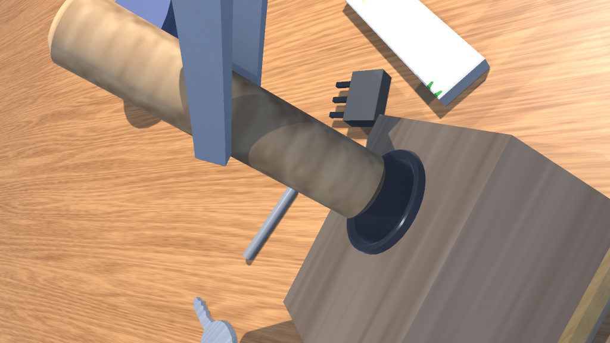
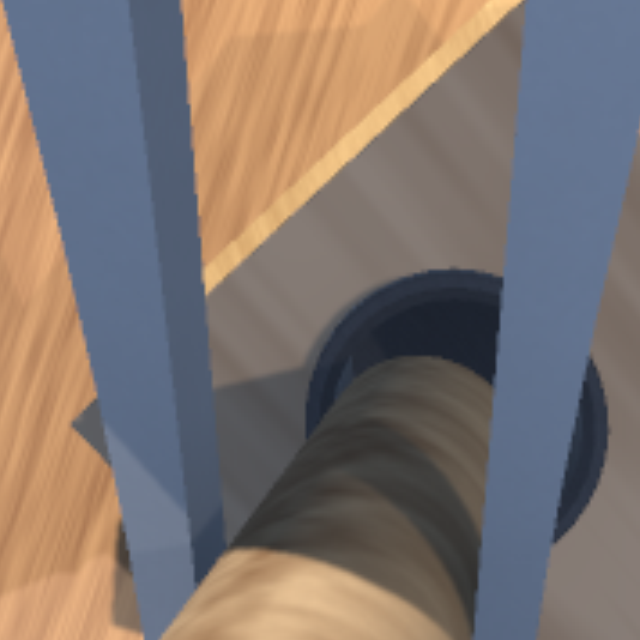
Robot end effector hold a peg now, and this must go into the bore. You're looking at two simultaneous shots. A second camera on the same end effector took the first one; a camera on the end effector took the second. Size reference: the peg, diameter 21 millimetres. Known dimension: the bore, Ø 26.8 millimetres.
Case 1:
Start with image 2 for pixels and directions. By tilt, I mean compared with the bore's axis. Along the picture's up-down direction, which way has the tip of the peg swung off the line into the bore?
Upward
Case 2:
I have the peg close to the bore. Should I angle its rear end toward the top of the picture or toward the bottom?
Top
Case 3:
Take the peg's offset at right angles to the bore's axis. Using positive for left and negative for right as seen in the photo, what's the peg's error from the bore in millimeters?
+3.4 mm
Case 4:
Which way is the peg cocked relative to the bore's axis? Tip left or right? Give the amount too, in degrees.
right, 7 degrees
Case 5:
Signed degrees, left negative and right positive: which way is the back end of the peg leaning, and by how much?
-7°
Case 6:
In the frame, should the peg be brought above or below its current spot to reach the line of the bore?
Above
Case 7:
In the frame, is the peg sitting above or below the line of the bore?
Below
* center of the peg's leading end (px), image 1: (368,189)
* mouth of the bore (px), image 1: (378,198)
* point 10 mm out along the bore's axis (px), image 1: (351,184)
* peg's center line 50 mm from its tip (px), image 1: (217,106)
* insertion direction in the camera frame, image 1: [0.84, 0.41, 0.35]
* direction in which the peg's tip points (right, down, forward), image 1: [0.86, 0.47, 0.22]
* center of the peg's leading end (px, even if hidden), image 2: (426,452)
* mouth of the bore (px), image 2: (458,432)
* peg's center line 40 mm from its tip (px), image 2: (360,591)
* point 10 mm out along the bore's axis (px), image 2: (458,454)
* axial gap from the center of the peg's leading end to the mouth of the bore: 2.4 mm
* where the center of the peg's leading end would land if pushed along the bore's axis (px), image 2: (427,447)
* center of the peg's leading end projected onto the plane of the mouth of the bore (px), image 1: (374,192)
